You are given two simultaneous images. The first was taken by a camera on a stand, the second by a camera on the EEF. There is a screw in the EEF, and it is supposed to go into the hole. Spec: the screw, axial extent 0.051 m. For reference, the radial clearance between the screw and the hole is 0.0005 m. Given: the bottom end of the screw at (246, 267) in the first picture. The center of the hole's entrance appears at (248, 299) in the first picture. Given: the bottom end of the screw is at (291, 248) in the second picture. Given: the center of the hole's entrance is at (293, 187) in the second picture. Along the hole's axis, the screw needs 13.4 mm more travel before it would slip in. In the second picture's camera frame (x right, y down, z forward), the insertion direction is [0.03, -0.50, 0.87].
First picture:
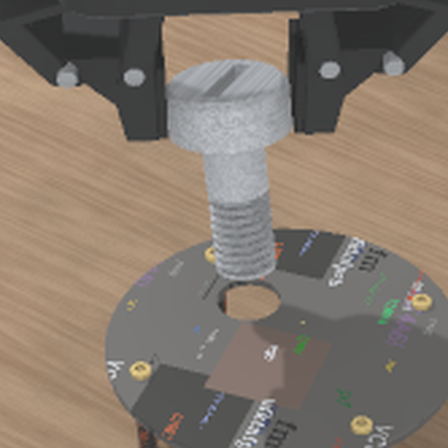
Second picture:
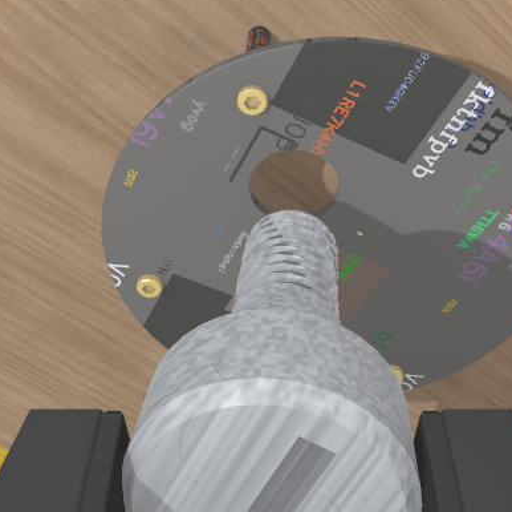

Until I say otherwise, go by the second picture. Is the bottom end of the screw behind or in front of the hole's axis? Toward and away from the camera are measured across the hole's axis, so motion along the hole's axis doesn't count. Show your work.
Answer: The second picture: tip at (291, 248), hole at (293, 187)
The first picture: tip at (246, 267), hole at (248, 299)
Let g be the gap along the axis, d the offset away from the second picture's camera, and s the offset to the right in the second picture
s ≈ -0.5 mm
In the second picture it looks 10.5 mm out along the axis: 0.6 g + 0.8 d = 10.5
In the first picture it looks 8.2 mm out along the axis: 0.77 g - 0.64 d + 0.05 s = 8.2
Solving: g = 13.3 mm, d = 3.2 mm
Answer: behind

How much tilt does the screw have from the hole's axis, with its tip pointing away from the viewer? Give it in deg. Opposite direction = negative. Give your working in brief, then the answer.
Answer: If it were straight, the screw would be seen about 42° from end-on
It's seen about 31° from end-on
Its tail end leans 42 - 31 = 11° toward the viewer, so its tip points away from the viewer
Answer: +11

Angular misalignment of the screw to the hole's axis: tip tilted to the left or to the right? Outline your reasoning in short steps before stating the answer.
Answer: Tip at (291, 248)
30 mm back along its center line: (280, 369)
If it were straight, that would be at (291, 403)
The difference has a component of 10.4 px to the left
At about 7.67 px/mm, that's 10.4 / 7.67 = 1.4 mm
Its tail end leans asin(1.4 / 30) = 3° that way, so its tip points to the right
Answer: right

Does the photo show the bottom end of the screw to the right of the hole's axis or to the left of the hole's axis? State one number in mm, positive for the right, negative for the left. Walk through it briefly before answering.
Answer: Tip at (291, 248), hole at (293, 187)
Gap along the axis ≈ 13.4 mm
Pushed straight in, it lands at (291, 200)
Its miss has a component of 2.6 px to the left
Scale that way ≈ 5.27 px/mm
Offset = 2.6 / 5.27 = 0.5 mm
Answer: -0.5

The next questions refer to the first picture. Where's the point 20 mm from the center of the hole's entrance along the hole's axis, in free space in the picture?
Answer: (246, 239)

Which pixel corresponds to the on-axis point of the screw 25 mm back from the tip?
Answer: (236, 178)

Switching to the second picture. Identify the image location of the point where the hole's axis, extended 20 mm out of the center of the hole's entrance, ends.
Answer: (294, 262)

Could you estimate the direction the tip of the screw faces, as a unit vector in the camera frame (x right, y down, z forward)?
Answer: [0.07, -0.32, 0.94]

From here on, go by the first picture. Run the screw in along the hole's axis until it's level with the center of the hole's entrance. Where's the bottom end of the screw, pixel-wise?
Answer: (248, 306)

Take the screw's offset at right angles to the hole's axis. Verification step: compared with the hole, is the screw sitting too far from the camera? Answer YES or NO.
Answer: NO

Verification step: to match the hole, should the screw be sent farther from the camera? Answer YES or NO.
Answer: YES
